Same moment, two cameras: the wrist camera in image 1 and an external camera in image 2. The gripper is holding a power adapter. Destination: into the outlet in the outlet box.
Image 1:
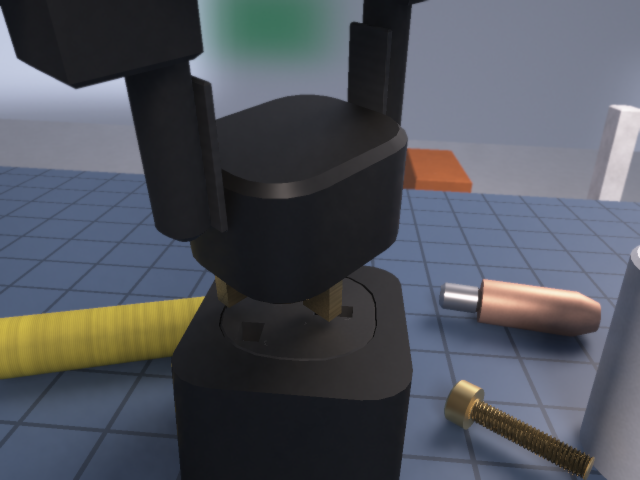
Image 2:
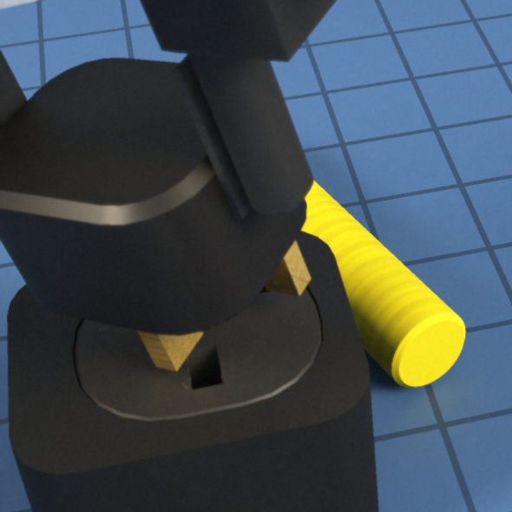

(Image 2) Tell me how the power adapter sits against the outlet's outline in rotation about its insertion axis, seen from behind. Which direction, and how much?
Clockwise, 39 degrees
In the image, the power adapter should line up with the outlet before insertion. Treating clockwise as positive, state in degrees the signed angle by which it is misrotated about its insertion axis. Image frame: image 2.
+39°
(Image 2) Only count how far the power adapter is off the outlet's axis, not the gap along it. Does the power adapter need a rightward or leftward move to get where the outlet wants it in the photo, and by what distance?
Leftward, 1.5 mm
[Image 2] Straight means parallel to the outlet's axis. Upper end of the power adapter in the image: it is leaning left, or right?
left
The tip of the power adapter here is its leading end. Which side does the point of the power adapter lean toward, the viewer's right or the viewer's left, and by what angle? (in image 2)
The viewer's right, 12°
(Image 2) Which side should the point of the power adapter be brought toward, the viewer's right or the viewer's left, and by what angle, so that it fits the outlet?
The viewer's left, 12°
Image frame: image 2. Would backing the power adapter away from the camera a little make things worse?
Yes
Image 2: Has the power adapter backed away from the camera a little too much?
Yes
